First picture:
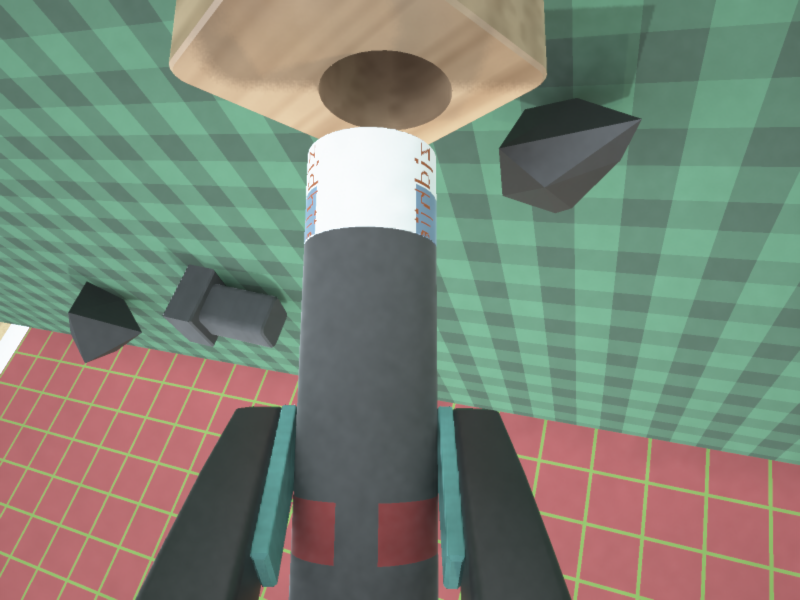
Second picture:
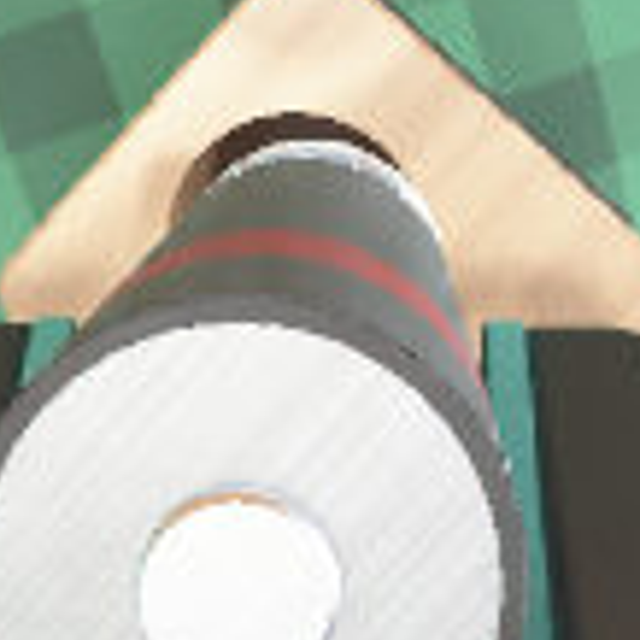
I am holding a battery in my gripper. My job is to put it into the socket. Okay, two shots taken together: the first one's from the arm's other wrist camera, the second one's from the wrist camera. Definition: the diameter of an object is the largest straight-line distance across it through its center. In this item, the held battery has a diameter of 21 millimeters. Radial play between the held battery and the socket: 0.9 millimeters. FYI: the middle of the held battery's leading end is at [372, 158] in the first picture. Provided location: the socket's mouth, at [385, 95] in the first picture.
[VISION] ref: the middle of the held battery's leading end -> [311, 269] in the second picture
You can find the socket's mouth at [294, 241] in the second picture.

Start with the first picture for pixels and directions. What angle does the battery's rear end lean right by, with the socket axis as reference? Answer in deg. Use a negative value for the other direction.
+1
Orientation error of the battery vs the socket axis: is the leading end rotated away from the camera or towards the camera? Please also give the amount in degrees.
Towards, 1°
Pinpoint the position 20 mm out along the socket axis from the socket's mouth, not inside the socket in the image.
[382, 205]
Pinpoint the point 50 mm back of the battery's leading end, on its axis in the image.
[366, 472]
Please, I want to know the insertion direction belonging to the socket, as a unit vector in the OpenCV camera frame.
[0.02, -0.98, 0.21]
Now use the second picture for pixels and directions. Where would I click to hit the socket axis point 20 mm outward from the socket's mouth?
[283, 282]
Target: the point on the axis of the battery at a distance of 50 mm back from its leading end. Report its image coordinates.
[273, 436]
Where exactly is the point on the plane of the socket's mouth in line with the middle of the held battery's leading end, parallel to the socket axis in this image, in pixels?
[316, 246]
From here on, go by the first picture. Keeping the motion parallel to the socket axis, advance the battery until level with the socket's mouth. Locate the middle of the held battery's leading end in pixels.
[374, 93]
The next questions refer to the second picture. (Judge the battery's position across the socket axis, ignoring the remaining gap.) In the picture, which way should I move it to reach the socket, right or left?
left
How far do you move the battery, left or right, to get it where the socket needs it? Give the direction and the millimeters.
2 mm left
